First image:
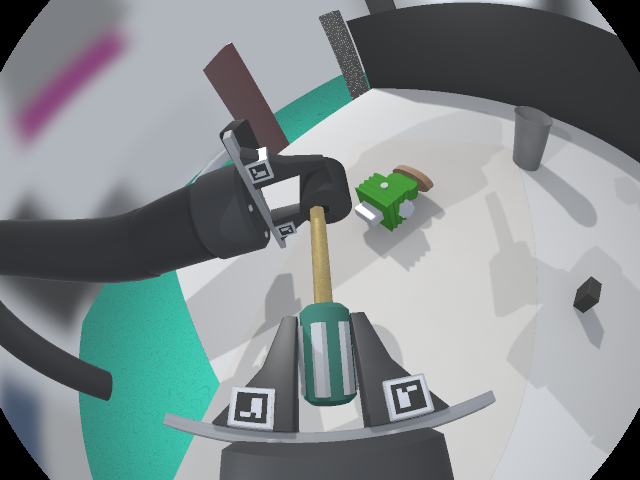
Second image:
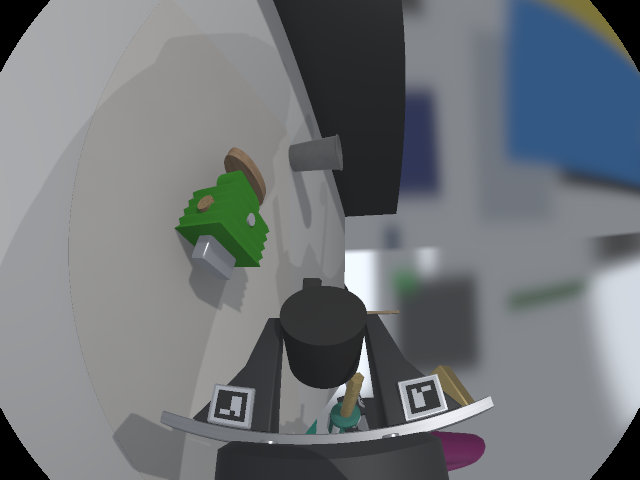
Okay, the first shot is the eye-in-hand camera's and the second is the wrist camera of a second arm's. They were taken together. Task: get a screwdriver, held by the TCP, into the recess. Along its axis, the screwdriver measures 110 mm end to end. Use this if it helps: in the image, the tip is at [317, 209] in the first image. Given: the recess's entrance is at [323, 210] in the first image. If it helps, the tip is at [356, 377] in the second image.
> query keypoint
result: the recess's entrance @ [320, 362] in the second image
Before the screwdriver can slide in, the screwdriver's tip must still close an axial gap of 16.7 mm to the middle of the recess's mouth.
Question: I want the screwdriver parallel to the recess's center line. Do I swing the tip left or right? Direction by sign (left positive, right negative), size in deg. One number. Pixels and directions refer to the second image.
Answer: 2

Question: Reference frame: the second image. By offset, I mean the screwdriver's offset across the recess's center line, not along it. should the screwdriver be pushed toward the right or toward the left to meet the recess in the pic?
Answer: toward the left

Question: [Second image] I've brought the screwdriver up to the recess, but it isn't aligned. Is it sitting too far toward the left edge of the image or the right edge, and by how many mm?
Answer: The right edge, 21.6 mm

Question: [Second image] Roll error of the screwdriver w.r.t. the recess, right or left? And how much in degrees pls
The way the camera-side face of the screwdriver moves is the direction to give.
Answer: 3° right
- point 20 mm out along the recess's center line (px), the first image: [325, 232]
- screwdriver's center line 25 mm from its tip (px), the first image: [319, 244]
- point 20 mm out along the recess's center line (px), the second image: [321, 379]
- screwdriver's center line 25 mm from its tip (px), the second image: [351, 394]
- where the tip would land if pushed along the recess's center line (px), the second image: [359, 362]
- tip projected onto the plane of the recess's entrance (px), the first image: [315, 191]

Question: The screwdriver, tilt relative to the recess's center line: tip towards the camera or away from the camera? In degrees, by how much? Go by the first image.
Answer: 2° towards

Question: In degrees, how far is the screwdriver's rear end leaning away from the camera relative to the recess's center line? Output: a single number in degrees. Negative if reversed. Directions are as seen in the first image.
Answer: 2

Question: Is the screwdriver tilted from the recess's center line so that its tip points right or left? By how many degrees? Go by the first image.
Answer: 0°
